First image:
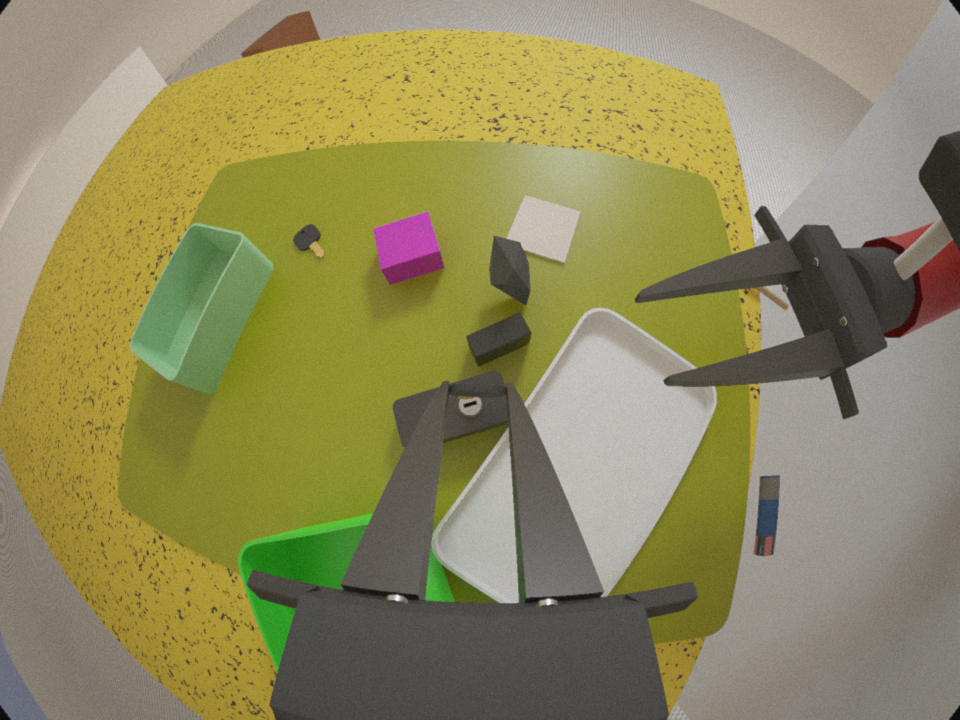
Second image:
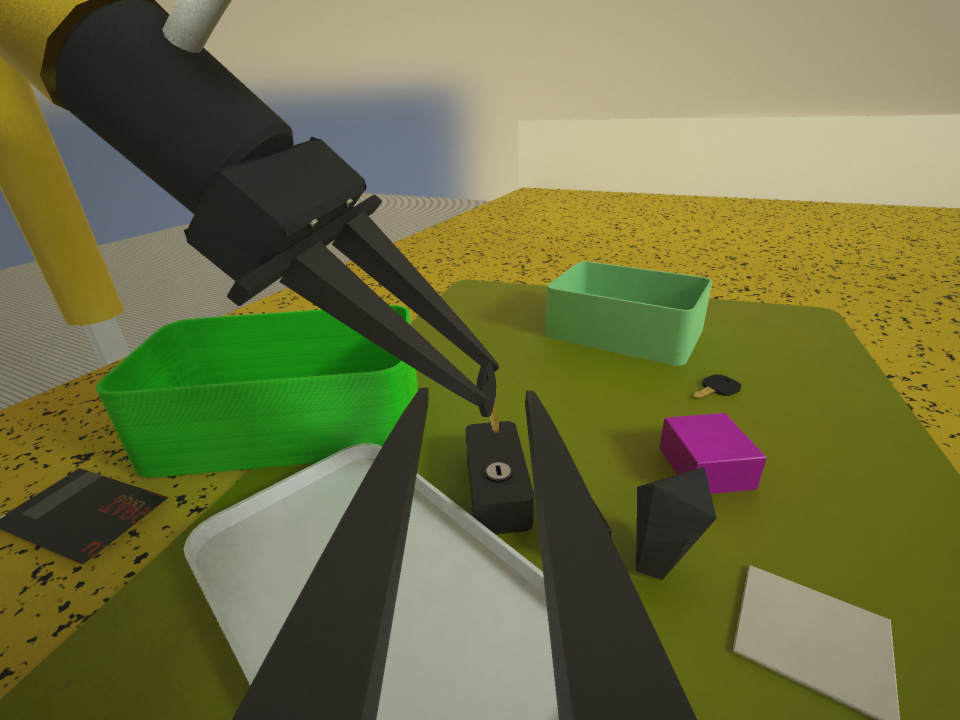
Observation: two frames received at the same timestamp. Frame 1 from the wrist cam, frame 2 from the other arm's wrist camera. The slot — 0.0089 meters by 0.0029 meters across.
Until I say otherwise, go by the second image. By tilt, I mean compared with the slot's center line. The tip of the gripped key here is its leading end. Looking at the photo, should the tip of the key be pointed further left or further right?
It should be pointed further left.

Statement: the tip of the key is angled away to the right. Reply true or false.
true

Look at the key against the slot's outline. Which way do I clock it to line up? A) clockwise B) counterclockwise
B

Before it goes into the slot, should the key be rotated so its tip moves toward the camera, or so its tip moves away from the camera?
It should be rotated so its tip moves toward the camera.
